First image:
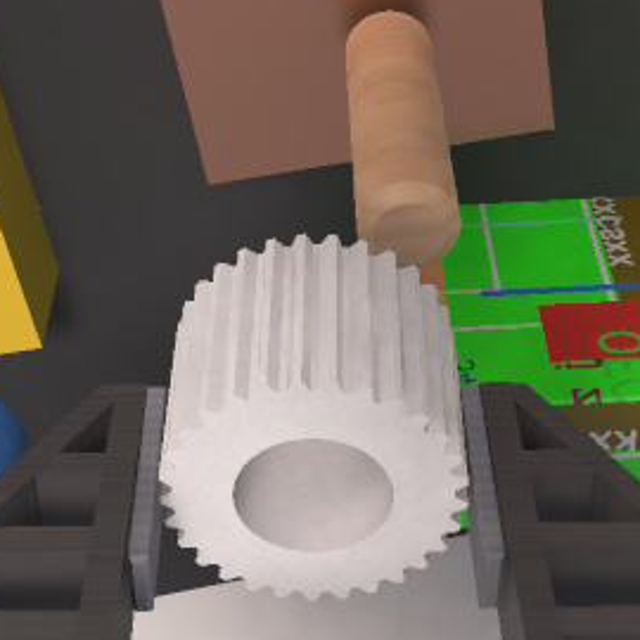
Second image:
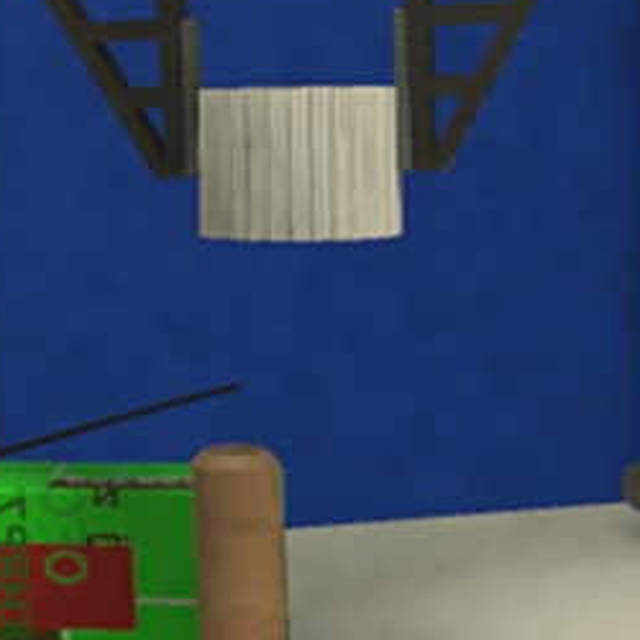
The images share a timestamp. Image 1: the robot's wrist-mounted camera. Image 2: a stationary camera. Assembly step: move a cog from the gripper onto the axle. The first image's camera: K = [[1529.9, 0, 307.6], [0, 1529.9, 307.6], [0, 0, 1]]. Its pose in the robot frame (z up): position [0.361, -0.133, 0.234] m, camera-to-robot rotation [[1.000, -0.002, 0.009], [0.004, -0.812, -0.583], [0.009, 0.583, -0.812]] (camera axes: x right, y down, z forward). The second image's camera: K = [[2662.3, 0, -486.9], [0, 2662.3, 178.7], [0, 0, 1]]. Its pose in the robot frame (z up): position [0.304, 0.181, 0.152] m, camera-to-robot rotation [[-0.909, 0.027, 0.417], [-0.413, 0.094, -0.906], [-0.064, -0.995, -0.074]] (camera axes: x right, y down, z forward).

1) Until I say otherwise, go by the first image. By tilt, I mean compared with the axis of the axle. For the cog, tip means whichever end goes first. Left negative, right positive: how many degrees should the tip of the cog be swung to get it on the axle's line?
-2°
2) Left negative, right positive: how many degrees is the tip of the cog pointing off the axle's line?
2°
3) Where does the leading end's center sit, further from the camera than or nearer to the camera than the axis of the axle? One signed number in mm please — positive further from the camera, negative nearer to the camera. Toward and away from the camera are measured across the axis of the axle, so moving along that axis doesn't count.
-10
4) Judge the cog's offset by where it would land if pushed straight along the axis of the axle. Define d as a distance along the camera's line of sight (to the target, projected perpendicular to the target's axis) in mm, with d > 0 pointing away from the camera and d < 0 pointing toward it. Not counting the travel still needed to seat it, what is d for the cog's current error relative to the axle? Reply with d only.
-10
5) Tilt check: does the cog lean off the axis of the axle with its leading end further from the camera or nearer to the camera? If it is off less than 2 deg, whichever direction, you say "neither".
Nearer
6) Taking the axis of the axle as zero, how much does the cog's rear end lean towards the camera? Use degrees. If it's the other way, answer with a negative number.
-3
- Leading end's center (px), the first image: (315, 346)
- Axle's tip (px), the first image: (409, 234)
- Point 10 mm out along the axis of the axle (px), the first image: (415, 279)
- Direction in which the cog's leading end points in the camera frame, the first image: [0.01, -0.62, 0.78]
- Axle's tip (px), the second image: (234, 449)
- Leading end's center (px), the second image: (299, 234)
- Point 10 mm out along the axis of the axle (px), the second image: (231, 386)
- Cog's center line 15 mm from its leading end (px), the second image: (298, 134)
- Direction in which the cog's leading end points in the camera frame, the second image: [0.02, 1.00, 0.04]
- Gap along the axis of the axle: 35 mm
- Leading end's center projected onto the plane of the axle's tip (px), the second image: (308, 461)
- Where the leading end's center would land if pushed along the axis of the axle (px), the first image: (311, 176)
